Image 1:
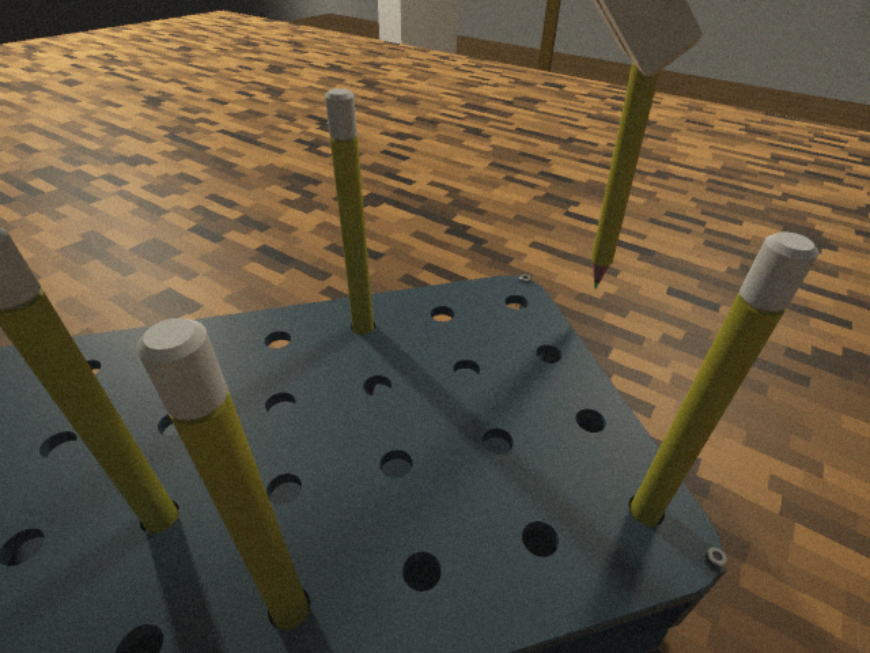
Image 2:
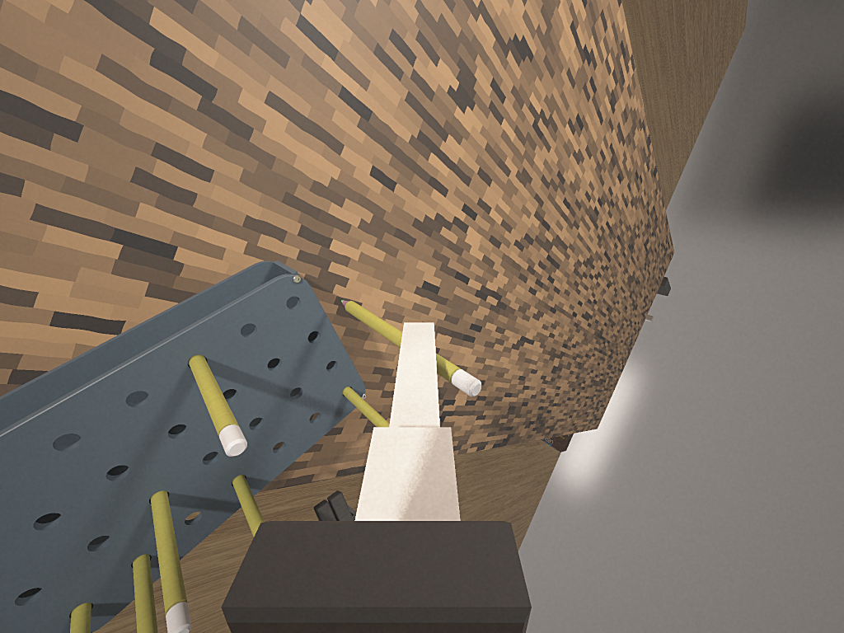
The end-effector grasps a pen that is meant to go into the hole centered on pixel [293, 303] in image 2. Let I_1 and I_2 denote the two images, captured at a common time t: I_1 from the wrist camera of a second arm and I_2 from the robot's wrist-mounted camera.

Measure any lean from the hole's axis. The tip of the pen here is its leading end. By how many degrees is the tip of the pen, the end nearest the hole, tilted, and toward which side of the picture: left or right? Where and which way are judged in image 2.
2.2° to the right
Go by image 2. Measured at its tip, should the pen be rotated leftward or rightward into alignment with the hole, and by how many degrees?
Leftward, 2.2°
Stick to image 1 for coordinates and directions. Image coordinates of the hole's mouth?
[516, 302]
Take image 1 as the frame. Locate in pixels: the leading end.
[595, 288]
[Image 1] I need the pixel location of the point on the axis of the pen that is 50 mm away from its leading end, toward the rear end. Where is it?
[627, 149]
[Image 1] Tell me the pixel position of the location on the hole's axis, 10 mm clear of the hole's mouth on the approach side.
[519, 280]
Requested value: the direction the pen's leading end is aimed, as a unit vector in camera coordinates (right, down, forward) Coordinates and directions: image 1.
[0.01, 0.76, 0.65]
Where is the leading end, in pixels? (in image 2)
[341, 300]
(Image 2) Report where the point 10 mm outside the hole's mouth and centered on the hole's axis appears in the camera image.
[300, 308]
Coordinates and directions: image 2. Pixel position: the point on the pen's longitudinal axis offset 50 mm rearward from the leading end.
[384, 329]
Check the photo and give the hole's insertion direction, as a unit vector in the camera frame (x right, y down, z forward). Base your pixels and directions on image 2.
[-0.67, -0.30, 0.68]
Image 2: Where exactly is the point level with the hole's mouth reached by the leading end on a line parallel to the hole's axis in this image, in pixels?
[334, 296]
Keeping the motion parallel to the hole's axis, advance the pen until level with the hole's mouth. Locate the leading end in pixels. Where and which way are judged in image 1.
[589, 310]
